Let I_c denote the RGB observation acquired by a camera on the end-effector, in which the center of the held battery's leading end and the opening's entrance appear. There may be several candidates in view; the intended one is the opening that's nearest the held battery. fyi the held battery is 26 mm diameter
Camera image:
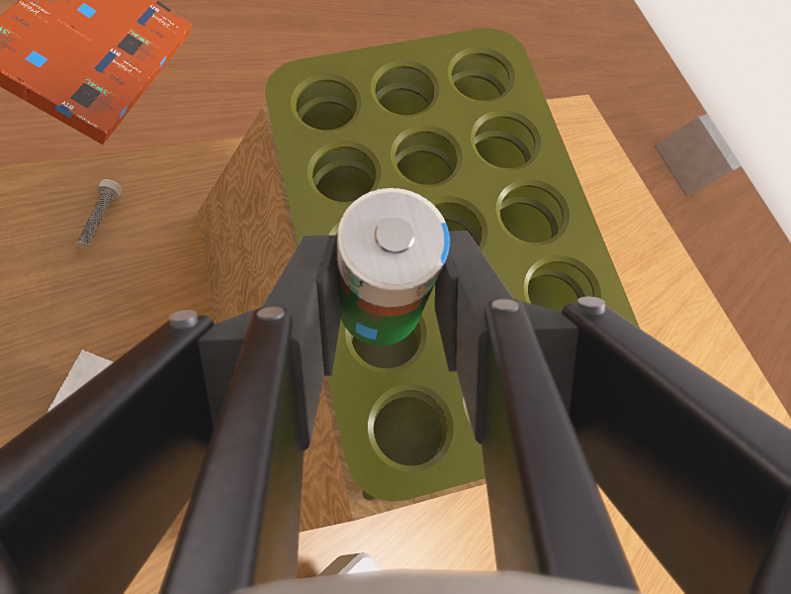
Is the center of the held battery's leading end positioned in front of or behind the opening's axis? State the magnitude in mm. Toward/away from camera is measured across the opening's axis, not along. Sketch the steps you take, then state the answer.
Leading end at (379, 305), opening at (386, 332)
Gap along the axis ≈ 35.3 mm
Pushed straight in, it lands at (378, 335)
Its miss has a component of 3.5 px toward the viewer
Scale that way ≈ 2.58 px/mm
Offset = 3.5 / 2.58 = 1.4 mm
Final answer: in front, 1.4 mm

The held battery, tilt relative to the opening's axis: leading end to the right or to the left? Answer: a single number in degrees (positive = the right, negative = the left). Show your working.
Leading end at (379, 305)
50 mm back along its center line: (394, 236)
If it were straight, that would be at (384, 237)
The difference has a component of 9.9 px to the right
At about 4.34 px/mm, that's 9.9 / 4.34 = 2.3 mm
Its rear end leans asin(2.3 / 50) = 3° that way, so its leading end points to the left
Final answer: -3

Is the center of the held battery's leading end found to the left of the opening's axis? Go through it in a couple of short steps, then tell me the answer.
Leading end at (379, 305), opening at (386, 332)
Gap along the axis ≈ 35.3 mm
Pushed straight in, it lands at (378, 335)
Its miss has a component of 8.0 px to the left
Scale that way ≈ 2.67 px/mm
Offset = 8.0 / 2.67 = 3.0 mm
Final answer: yes
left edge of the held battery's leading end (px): (338, 301)
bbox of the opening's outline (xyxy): [351, 299, 421, 367]
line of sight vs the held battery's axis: 19 deg
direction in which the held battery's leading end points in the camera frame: [-0.09, 0.33, 0.94]
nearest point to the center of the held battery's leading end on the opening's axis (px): (389, 302)
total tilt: 3 deg
